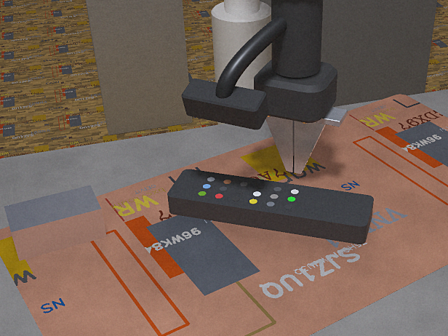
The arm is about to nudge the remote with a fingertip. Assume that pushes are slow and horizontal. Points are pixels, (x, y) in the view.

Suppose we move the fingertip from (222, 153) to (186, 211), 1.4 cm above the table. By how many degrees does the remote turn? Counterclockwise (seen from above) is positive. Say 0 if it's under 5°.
30
